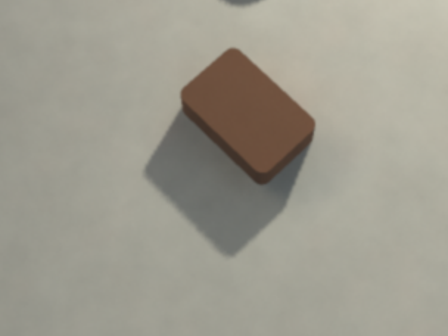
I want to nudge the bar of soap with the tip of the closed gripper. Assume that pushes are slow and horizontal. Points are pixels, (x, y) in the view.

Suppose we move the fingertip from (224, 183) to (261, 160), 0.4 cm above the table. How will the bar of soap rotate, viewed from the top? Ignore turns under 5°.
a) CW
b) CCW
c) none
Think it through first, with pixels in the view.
In the view, it goes mostly right.
The center of mass is at (247, 115). Projected to the push's height, it's at (247, 120).
The push's line passes below the center of mass.
Pushing right, below the center of mass, turns it counterclockwise.
Answer: b
